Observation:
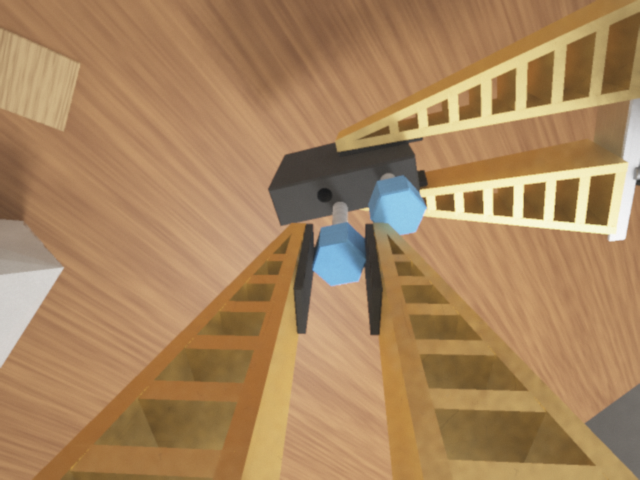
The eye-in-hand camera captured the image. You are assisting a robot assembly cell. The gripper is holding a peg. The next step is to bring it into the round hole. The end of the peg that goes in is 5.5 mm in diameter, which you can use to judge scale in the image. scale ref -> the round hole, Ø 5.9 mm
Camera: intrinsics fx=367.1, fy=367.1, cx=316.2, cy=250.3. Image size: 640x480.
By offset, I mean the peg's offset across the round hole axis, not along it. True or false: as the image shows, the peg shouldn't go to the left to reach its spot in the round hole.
False
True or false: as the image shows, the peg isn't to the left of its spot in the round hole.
True
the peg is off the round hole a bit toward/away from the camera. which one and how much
away, 5 mm
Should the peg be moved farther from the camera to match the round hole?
No
